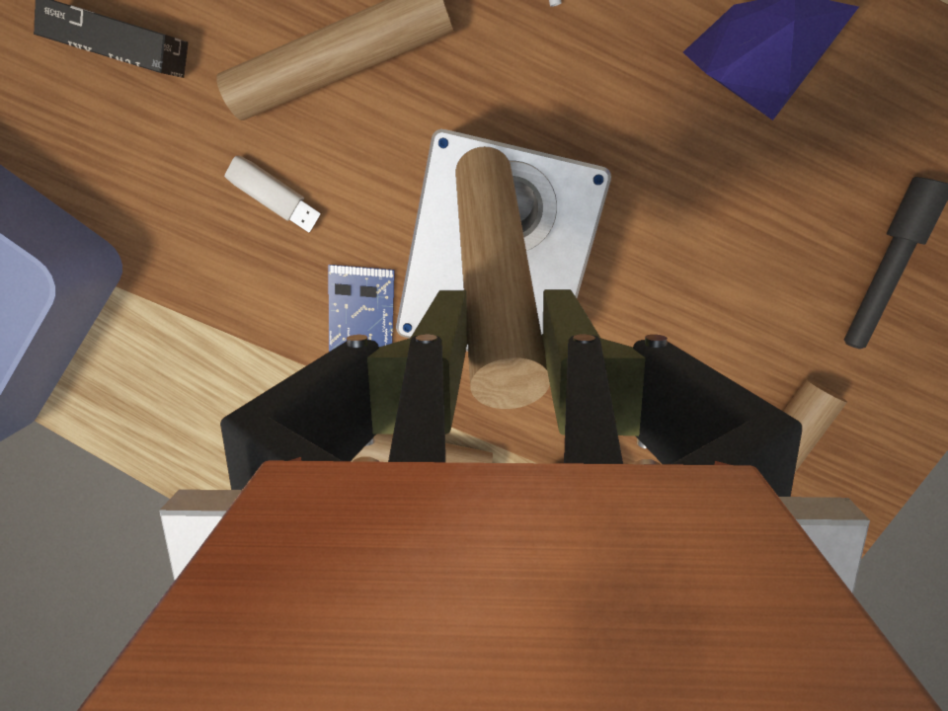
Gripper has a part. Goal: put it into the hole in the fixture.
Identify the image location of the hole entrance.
(511, 208)
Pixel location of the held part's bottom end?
(483, 172)
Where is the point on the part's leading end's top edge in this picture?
(484, 146)
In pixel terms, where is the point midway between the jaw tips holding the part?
(504, 317)
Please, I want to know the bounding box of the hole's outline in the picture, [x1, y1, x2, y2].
[484, 180, 538, 235]
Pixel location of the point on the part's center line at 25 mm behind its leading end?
(487, 208)
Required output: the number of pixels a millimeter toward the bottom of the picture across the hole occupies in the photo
2.4
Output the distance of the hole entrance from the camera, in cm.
26.9 cm
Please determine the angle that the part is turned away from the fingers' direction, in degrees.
29
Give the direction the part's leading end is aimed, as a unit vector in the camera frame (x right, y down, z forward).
[-0.06, -0.74, 0.67]
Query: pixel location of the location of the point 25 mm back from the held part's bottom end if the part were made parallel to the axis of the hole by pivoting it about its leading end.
(480, 175)
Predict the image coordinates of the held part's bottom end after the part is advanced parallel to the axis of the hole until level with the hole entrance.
(483, 171)
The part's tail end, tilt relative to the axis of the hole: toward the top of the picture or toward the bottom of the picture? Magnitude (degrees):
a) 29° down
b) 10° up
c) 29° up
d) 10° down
a
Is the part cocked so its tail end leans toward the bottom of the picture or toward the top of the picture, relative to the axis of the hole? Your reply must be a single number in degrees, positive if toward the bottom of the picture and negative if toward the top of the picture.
29
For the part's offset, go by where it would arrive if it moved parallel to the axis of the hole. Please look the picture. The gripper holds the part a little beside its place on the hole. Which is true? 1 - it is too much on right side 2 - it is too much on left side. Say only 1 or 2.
2
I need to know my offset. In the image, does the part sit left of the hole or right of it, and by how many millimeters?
Left of it, 11.8 mm
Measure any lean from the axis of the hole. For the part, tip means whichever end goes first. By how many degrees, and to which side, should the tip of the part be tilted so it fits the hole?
6° to the right
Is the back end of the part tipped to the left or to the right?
right
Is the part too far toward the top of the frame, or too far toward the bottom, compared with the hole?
Too far toward the top
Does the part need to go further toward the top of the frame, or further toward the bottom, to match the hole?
Further toward the bottom
